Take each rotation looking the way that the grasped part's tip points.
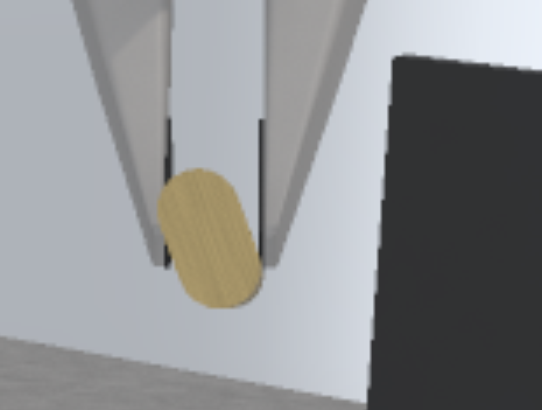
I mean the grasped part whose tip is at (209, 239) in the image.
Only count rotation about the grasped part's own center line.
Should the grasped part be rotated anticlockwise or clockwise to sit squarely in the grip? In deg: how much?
Anticlockwise, 20 deg
